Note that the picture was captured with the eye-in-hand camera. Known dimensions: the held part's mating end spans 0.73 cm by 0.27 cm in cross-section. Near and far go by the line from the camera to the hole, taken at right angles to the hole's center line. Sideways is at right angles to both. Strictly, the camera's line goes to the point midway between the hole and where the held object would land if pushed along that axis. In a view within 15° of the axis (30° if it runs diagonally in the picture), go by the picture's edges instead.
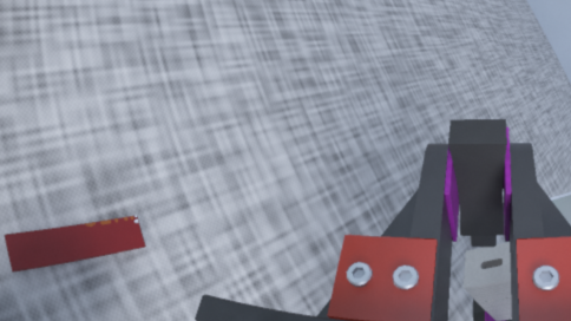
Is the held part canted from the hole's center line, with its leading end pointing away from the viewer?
yes

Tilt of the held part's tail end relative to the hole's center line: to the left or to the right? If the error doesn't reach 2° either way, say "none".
right

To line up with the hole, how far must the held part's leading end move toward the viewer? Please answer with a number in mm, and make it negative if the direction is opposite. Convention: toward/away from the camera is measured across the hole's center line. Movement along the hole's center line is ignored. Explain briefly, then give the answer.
Leading end at [483, 243], hole at [491, 263]
Gap along the axis ≈ 17.5 mm
Pushed straight in, it lands at [506, 272]
Its miss has a component of 15.5 px toward the viewer
Scale that way ≈ 2.45 px/mm
Offset = 15.5 / 2.45 = 6.3 mm
Answer: -6.3

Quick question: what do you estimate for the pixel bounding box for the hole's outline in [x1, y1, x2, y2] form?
[480, 257, 502, 269]

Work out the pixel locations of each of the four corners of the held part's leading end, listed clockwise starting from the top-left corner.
[471, 239], [496, 239], [496, 247], [470, 247]

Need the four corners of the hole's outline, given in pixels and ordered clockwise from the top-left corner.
[481, 262], [502, 257], [502, 265], [480, 269]

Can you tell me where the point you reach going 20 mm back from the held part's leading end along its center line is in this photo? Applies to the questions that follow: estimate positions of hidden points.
[481, 204]

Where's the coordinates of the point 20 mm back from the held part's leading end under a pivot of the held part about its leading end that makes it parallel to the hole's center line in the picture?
[452, 201]
